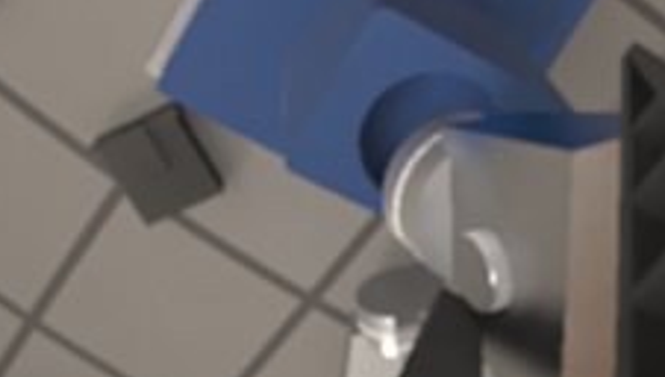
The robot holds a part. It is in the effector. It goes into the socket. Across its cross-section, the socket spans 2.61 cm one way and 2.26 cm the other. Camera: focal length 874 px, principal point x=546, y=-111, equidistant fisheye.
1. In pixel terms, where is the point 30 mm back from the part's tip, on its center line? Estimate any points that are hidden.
x=578, y=278
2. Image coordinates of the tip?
x=449, y=181
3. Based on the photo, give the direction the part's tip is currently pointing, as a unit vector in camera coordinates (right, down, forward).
[-0.58, -0.13, 0.80]
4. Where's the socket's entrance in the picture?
x=433, y=141
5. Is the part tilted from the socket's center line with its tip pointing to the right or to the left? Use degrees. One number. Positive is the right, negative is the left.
-18
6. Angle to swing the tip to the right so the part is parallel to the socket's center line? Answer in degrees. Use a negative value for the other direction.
18
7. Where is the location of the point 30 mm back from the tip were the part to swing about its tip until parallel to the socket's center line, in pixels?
x=500, y=302
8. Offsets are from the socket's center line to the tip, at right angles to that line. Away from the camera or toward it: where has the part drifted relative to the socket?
Away from it
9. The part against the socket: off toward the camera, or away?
away
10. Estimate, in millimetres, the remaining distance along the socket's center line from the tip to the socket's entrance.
7.6 mm
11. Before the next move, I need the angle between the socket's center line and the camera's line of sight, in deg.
27 deg
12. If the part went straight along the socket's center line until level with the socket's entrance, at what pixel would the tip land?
x=439, y=158
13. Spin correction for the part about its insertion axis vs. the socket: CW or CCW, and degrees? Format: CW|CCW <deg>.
CW 32
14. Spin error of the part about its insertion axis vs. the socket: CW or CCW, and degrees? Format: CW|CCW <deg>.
CCW 32
